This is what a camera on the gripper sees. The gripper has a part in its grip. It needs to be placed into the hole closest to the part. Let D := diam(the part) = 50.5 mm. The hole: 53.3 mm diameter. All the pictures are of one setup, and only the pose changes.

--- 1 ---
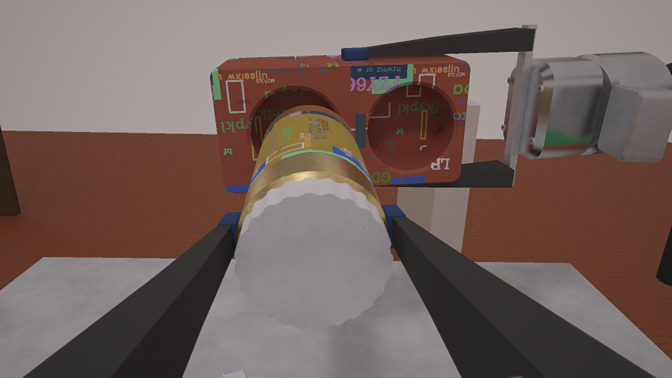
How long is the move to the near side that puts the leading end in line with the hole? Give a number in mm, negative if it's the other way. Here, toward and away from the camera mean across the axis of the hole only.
2.6
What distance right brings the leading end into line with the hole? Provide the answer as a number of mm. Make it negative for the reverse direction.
-7.4
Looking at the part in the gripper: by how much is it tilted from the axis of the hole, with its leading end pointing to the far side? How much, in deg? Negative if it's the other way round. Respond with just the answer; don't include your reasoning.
0
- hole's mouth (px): (295, 134)

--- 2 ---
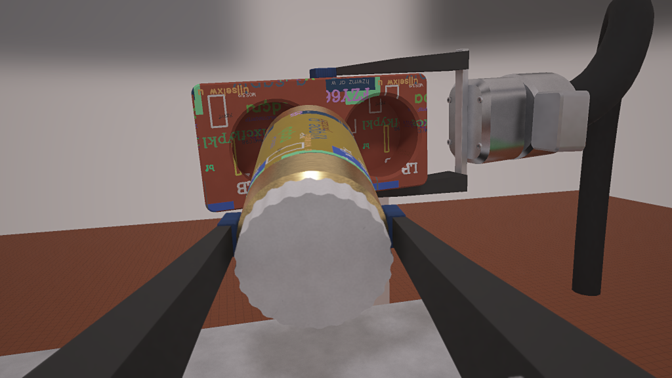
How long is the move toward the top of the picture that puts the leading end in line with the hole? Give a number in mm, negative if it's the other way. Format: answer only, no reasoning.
-1.1
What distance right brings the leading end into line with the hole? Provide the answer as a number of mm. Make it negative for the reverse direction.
-11.7
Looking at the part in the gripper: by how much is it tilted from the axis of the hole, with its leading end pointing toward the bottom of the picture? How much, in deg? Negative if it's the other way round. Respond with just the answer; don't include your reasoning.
-11
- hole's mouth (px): (277, 146)

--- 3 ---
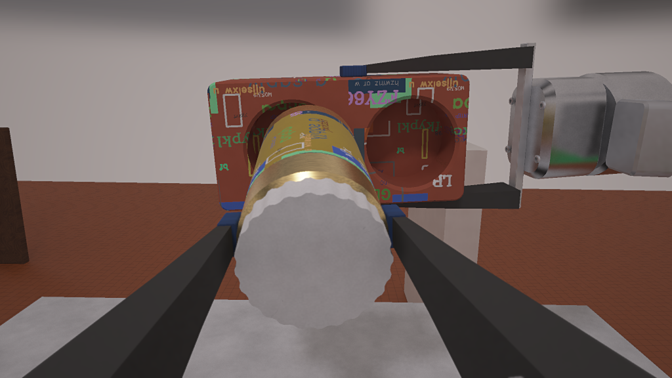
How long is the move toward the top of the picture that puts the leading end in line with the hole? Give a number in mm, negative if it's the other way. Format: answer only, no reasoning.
-2.4
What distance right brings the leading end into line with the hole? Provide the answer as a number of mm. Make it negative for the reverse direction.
-9.4
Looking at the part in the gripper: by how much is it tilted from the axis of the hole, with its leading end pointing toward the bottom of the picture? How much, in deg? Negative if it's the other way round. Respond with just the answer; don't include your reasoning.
-7
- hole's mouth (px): (293, 149)

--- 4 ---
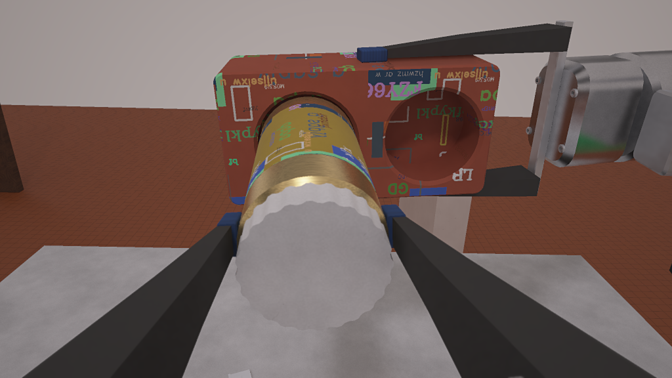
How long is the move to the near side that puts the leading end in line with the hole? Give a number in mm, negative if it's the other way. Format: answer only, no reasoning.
-1.2
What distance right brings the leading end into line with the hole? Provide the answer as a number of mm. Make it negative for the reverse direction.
-0.5
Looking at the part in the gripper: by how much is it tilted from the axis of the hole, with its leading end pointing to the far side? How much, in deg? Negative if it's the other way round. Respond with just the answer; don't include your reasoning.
0
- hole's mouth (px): (307, 144)

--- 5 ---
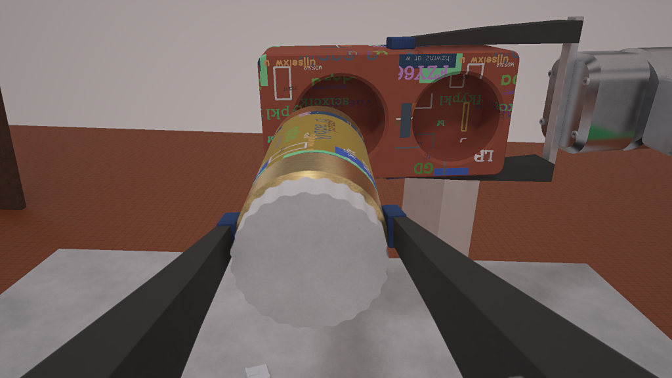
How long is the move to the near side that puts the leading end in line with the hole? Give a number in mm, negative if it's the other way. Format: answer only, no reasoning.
7.0
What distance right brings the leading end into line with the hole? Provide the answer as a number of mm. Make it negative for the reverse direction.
15.3
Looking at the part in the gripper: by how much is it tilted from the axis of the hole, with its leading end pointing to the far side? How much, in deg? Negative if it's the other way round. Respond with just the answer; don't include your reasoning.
1
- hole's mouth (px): (340, 123)

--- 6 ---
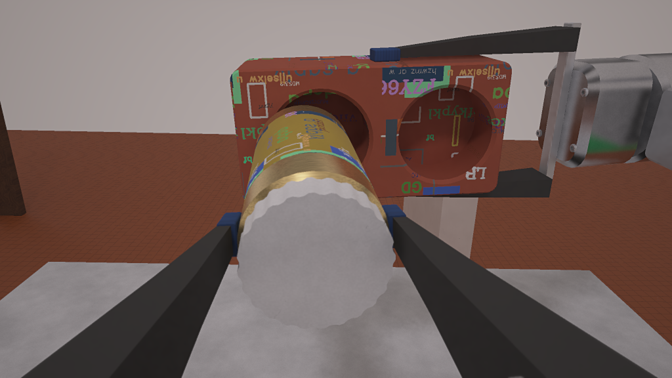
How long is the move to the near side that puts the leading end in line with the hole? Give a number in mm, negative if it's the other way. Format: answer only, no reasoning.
3.9
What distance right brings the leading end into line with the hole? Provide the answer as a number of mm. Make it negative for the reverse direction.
10.2
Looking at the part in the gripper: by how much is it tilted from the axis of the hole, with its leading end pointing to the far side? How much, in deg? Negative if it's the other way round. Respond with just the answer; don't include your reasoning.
0
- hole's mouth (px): (321, 141)

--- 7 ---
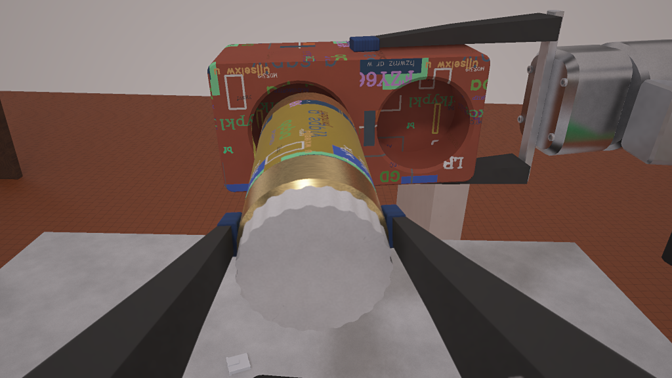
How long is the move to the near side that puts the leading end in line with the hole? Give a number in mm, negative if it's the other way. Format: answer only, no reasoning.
0.4
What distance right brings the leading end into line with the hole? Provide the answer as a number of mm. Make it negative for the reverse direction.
-4.5
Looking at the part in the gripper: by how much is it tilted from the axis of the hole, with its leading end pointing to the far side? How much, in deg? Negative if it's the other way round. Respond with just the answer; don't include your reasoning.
0
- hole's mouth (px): (300, 132)
